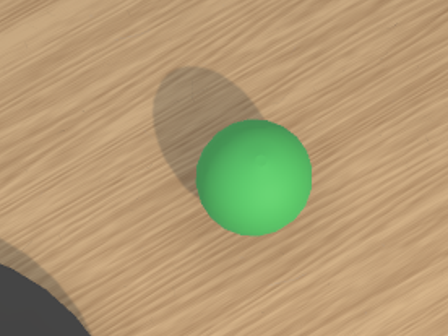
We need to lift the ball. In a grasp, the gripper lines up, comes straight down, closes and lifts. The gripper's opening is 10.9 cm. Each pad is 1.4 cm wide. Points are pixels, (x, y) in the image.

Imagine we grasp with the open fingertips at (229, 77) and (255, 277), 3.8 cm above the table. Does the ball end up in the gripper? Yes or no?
Yes
